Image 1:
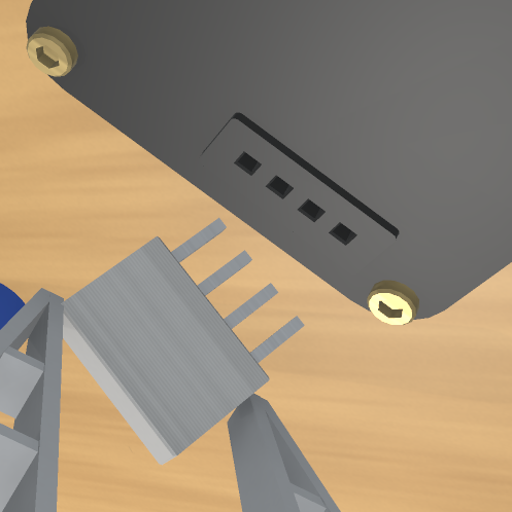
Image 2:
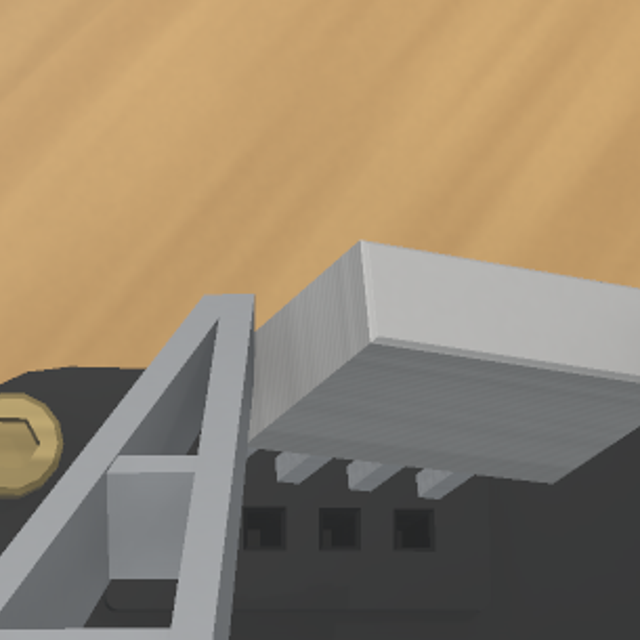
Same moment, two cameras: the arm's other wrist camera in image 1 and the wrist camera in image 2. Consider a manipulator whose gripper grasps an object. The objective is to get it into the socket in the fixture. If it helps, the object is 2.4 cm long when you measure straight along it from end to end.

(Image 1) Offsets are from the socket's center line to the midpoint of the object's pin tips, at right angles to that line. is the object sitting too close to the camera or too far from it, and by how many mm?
too far from the camera, 1.9 mm
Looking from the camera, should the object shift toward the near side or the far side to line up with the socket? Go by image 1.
Near side
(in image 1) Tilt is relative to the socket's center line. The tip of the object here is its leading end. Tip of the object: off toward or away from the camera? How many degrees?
Toward, 10°
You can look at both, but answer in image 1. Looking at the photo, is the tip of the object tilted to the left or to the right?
To the right.
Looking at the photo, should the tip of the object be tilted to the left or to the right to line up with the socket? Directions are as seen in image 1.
To the left.
